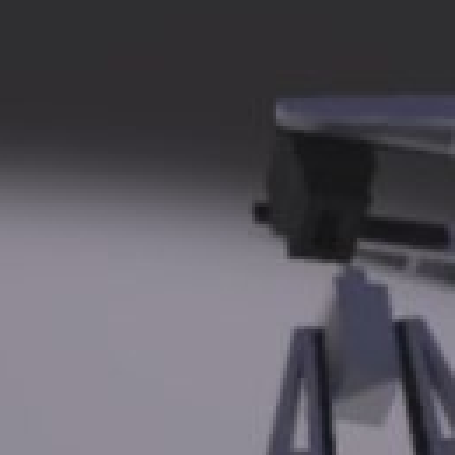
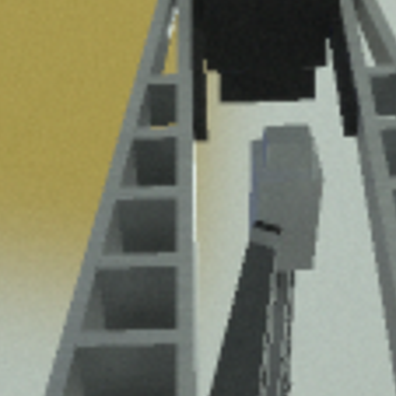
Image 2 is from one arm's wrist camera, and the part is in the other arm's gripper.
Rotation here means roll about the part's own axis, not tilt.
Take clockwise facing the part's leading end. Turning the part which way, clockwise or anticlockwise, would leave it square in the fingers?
clockwise
